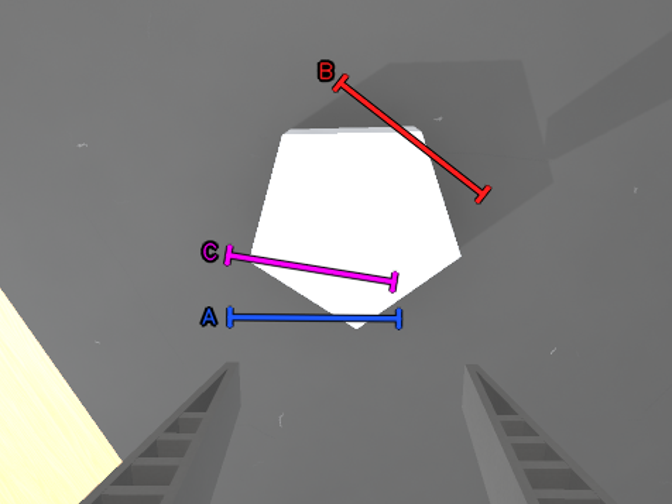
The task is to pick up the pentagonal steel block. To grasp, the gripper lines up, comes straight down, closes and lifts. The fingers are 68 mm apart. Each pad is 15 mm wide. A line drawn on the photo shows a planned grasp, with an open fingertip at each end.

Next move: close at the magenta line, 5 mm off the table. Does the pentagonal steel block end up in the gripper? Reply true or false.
false
